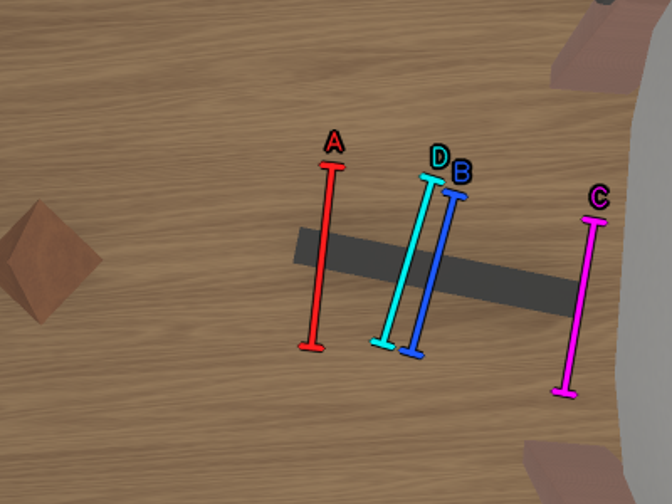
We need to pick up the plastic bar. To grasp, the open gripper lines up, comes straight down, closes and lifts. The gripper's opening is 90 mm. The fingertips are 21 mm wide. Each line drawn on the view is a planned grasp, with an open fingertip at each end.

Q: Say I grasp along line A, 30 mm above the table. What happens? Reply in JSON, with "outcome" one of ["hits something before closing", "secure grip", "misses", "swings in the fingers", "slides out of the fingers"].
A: {"outcome": "misses"}
